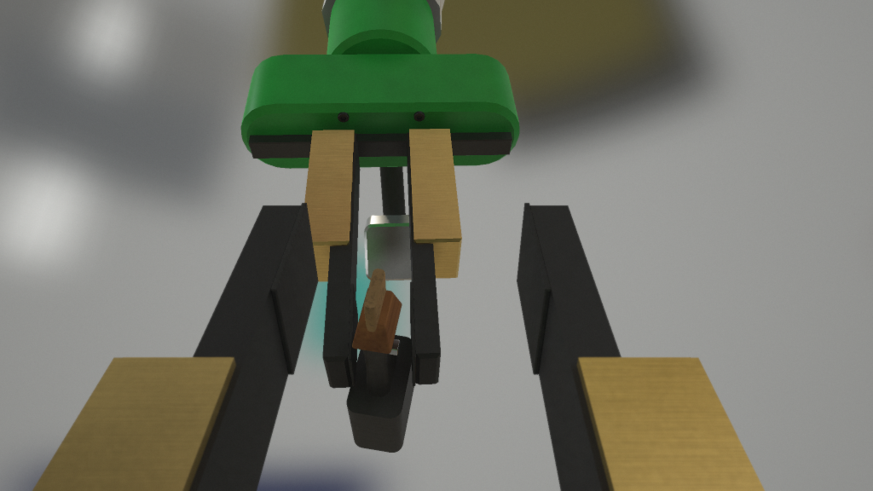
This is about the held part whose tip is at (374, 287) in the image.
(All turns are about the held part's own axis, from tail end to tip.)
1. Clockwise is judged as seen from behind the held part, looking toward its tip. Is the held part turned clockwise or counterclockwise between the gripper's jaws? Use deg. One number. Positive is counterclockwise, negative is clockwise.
12

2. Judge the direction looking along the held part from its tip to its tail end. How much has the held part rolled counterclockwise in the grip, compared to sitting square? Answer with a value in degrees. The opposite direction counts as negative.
-12

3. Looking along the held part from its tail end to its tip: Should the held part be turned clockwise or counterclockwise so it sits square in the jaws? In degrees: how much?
12 deg clockwise

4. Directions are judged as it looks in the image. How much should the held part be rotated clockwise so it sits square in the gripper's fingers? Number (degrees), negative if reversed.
-12
